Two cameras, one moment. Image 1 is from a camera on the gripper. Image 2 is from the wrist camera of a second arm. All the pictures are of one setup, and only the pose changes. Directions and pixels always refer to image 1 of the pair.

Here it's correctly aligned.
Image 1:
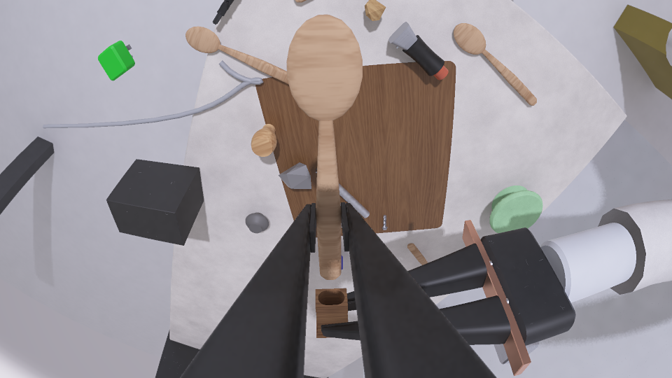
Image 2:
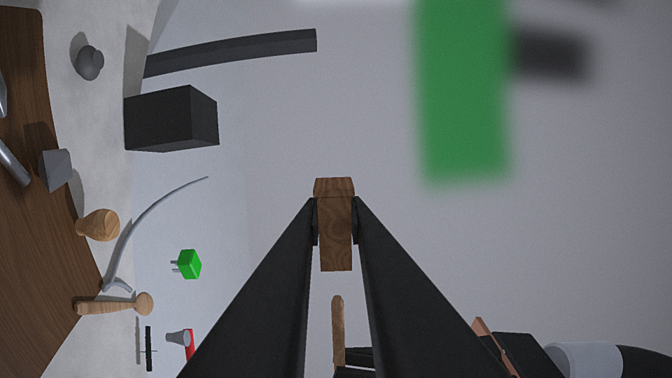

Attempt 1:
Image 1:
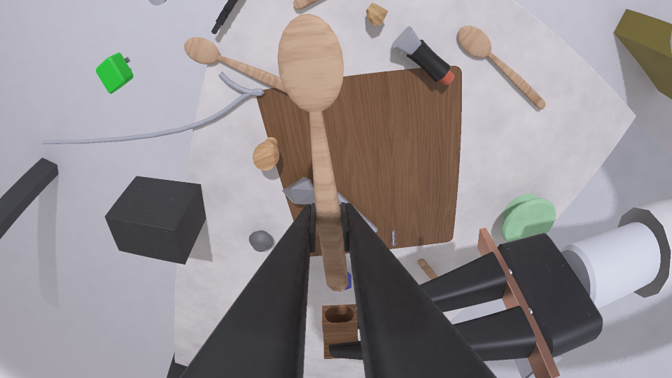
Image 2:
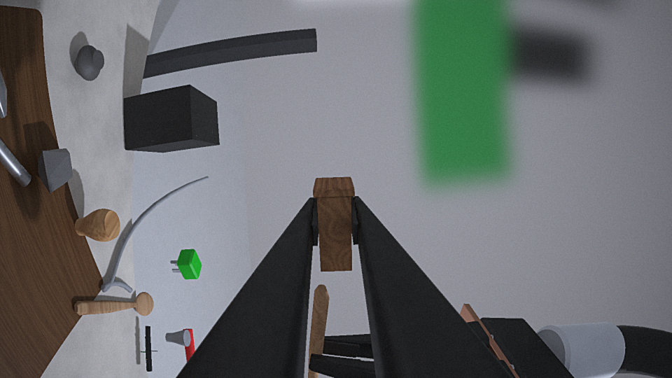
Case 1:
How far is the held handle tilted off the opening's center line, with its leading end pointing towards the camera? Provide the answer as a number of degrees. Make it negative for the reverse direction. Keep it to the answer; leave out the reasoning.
7.9
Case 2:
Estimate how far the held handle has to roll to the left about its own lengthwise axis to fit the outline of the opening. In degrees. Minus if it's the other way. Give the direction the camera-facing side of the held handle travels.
-13.2
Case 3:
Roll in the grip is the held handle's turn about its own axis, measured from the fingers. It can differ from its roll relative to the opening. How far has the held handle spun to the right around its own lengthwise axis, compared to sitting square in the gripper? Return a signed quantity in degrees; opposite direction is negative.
-13.7
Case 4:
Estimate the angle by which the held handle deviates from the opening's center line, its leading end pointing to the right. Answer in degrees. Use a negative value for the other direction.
3.2
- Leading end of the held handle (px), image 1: (338, 288)
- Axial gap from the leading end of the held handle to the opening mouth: 14.9 mm

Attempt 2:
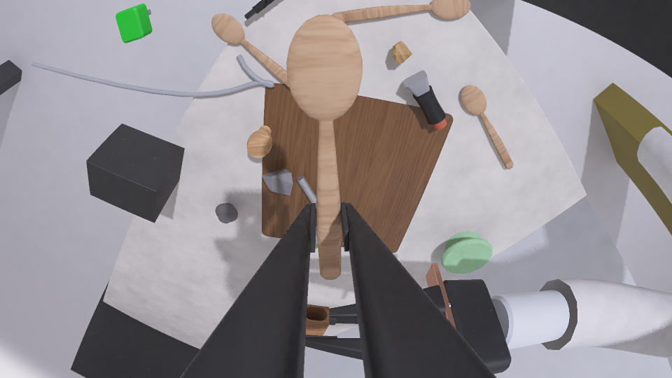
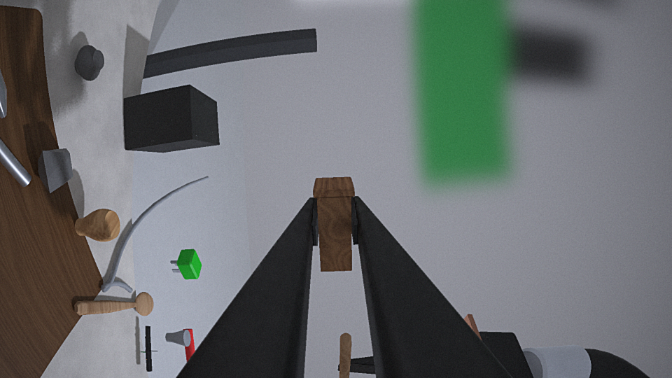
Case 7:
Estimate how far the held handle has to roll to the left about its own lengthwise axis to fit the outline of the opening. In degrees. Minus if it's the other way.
1.8
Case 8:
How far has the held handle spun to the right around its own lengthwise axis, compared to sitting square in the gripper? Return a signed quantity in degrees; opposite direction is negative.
1.7
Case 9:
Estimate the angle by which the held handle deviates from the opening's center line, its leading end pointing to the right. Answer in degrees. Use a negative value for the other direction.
15.8
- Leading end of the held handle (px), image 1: (330, 277)
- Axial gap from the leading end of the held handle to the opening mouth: 51.5 mm

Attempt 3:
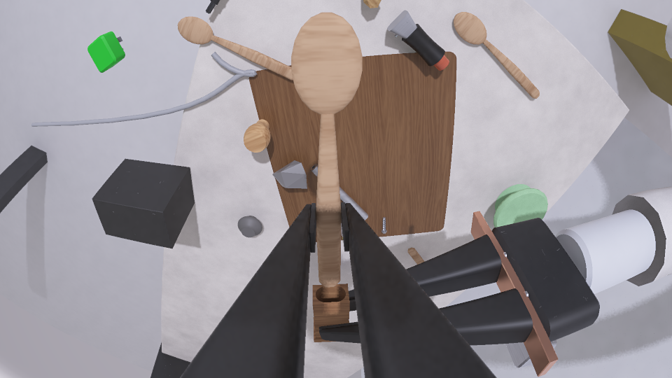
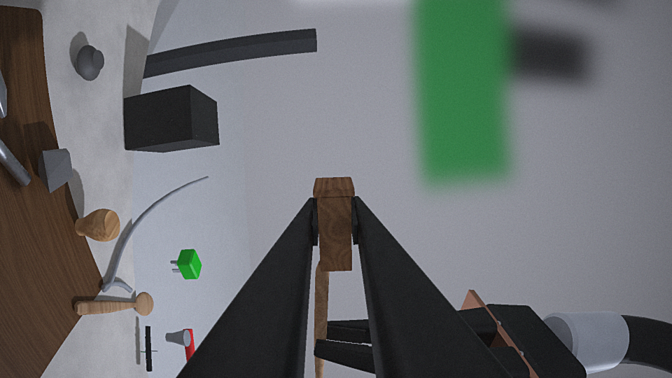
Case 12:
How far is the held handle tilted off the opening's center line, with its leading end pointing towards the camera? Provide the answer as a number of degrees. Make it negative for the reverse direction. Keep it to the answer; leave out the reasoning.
4.3
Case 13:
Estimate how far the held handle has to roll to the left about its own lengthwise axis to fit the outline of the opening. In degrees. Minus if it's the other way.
2.9
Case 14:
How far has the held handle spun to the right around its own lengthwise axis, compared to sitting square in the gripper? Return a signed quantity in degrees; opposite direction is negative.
3.9
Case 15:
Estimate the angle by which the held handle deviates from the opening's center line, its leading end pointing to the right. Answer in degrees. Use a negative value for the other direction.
-0.5
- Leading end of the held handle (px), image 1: (329, 284)
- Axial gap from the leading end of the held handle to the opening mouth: 0.3 mm
